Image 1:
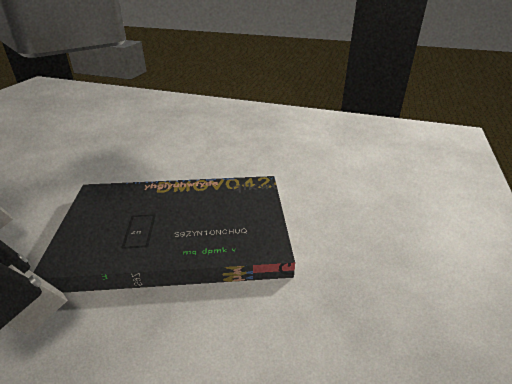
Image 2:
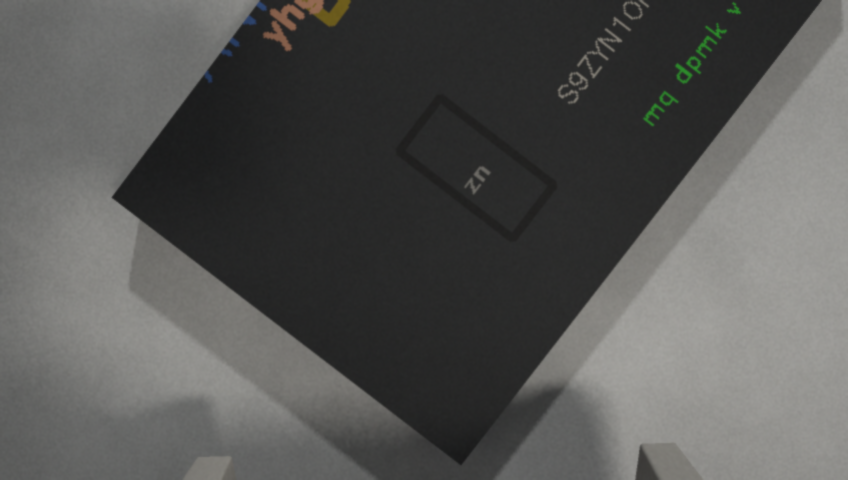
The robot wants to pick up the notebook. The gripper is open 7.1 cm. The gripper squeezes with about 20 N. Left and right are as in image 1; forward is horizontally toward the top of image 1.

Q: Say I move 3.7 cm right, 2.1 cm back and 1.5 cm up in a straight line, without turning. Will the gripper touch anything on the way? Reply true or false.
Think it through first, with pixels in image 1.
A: Path of the gripper's tip: (18, 265) to (67, 275)
Height above the table: 1.8 cm to 3.4 cm
Nothing is in the way.
Answer: false
